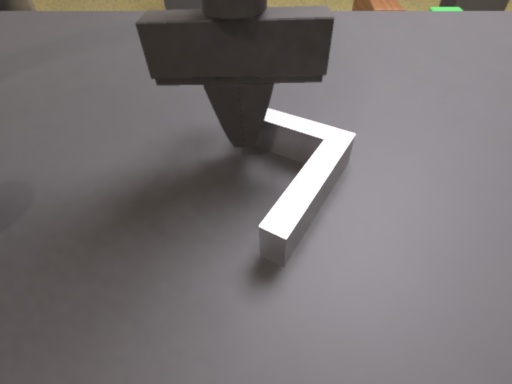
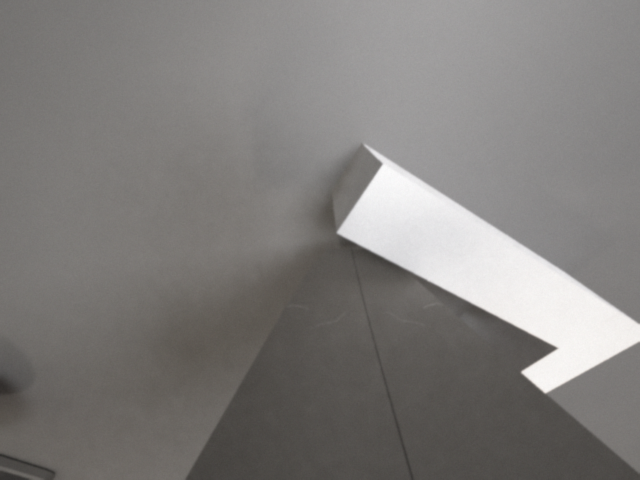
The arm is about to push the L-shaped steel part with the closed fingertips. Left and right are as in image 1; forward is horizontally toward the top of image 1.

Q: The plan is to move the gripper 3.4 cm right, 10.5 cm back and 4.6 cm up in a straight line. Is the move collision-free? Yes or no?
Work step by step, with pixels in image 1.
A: Path of the gripper's tip: [244, 143] to [293, 187]
Height above the table: 1.4 cm to 5.9 cm
Nothing is in the way.
Answer: Yes
